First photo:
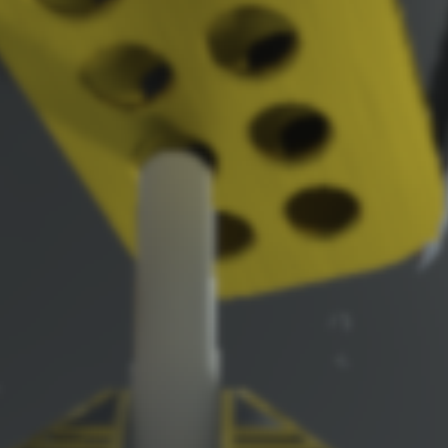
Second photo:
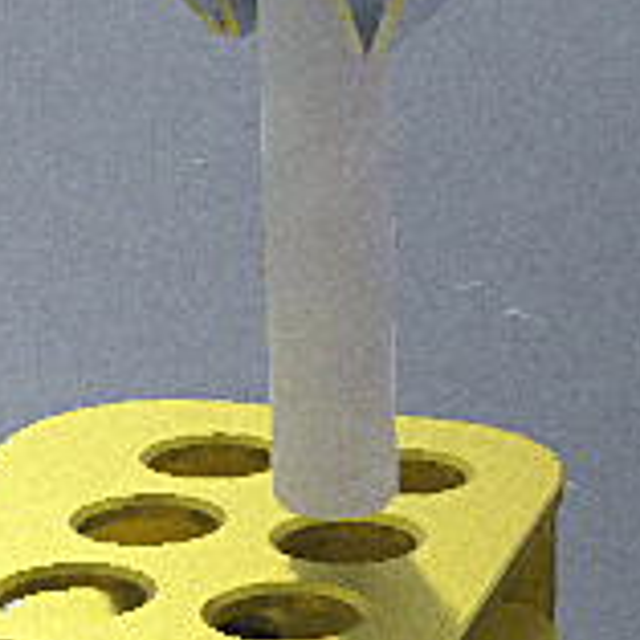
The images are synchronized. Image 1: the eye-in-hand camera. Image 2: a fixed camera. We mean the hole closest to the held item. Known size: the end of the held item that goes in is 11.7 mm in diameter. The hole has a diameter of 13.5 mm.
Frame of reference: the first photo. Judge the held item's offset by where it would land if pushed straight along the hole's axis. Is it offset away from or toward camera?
Toward
